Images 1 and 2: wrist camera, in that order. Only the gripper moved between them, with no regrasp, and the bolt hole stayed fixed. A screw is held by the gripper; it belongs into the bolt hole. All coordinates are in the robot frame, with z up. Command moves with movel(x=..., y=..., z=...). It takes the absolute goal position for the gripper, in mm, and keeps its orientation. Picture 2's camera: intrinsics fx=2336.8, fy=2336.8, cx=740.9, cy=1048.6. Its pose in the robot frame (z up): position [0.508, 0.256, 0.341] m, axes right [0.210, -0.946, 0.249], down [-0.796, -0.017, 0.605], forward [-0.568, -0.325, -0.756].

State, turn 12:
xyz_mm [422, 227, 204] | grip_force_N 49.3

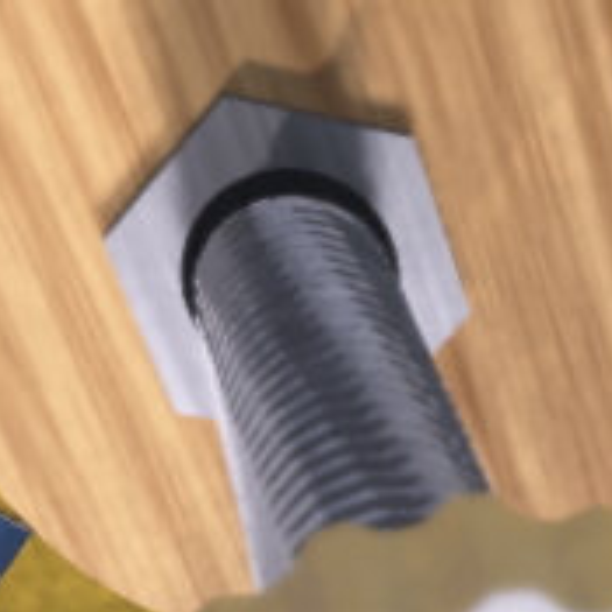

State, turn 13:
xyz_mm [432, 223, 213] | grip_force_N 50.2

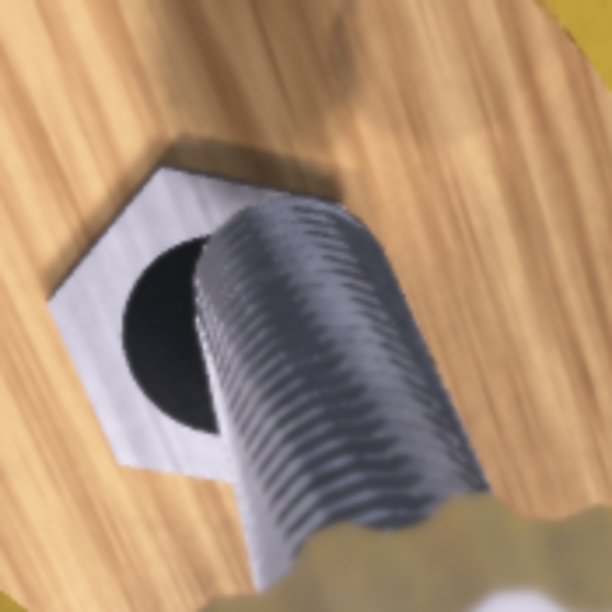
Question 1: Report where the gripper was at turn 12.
[422, 227, 204]
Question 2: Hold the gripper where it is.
movel(x=432, y=223, z=213)
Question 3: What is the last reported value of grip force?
50.2 N
